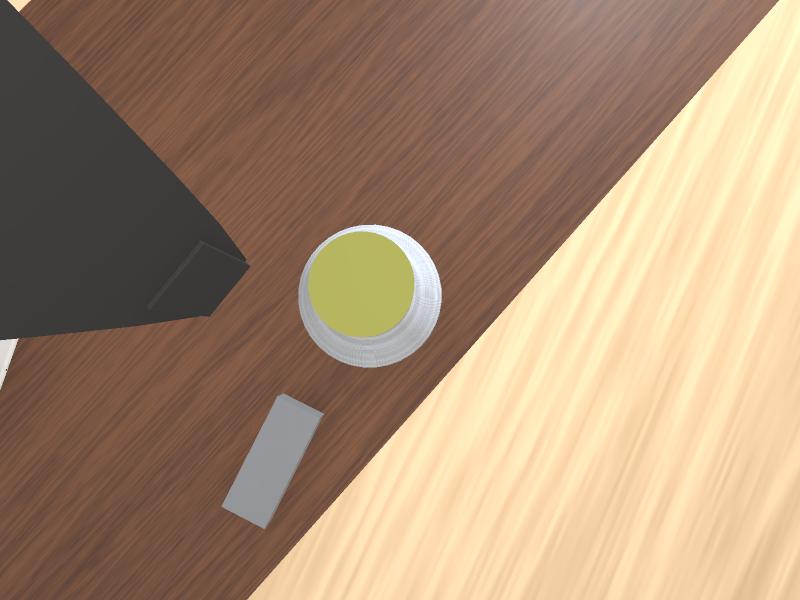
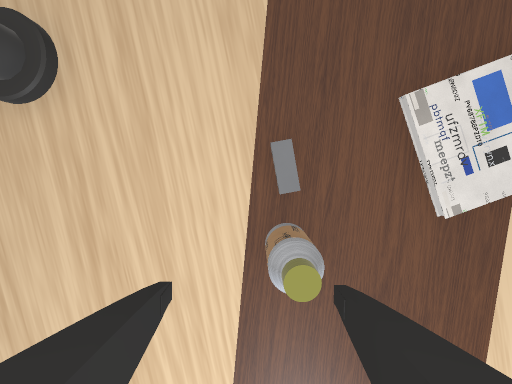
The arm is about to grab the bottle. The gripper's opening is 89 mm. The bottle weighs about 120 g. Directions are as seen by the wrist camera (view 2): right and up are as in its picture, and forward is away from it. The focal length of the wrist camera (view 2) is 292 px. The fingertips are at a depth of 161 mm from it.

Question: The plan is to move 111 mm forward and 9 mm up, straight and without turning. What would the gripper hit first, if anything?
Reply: The bottle

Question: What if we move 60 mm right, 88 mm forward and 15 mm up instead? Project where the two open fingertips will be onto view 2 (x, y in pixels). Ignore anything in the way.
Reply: (272, 237) and (376, 239)

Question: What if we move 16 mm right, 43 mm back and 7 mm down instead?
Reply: (179, 344) and (401, 348)

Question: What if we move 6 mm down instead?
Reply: (172, 302) and (333, 305)

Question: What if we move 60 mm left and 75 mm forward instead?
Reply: (124, 259) and (235, 261)
